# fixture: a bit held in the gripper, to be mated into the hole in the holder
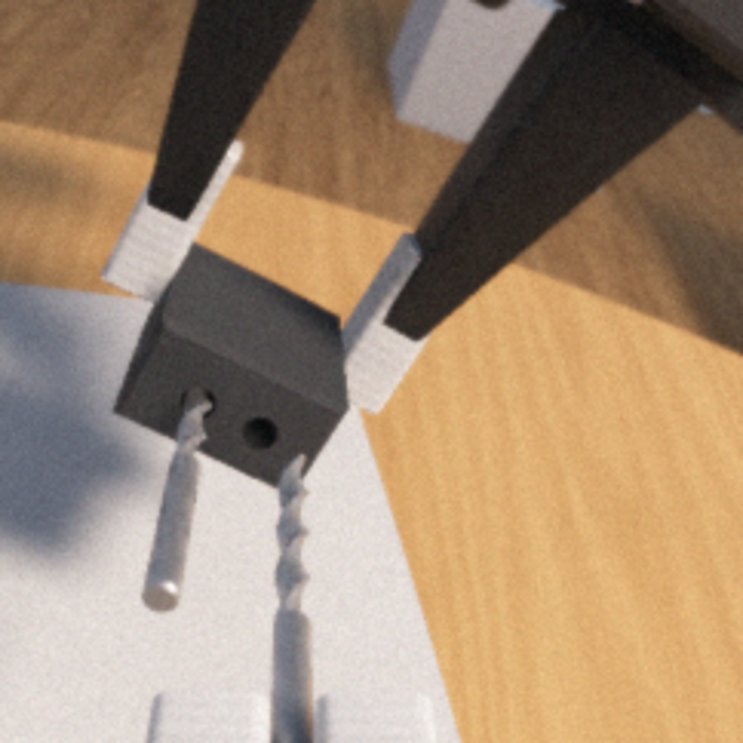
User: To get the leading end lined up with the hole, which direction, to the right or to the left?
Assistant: Left
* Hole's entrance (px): x=260, y=433
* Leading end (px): x=293, y=465
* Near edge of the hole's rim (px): x=260, y=417
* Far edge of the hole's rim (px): x=259, y=449
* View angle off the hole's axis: 25 degrees
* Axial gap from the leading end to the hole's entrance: 12 mm
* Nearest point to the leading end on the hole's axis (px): x=257, y=473
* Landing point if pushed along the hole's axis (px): x=294, y=426
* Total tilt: 0 degrees
